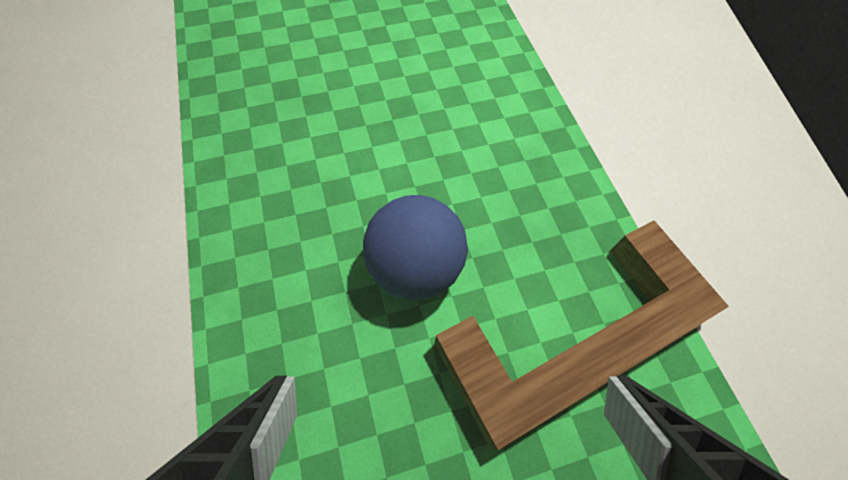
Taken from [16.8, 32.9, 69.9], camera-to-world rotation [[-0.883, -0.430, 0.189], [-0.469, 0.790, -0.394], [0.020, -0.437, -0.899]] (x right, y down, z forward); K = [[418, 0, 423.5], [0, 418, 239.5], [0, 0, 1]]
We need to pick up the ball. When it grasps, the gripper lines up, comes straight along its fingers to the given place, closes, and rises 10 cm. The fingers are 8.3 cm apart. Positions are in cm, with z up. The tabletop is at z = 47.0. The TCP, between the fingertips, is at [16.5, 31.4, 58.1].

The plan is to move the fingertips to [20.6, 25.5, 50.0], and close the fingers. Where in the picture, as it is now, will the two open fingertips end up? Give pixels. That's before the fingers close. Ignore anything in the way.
[338, 263] and [498, 263]

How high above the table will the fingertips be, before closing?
3.0 cm

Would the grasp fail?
No
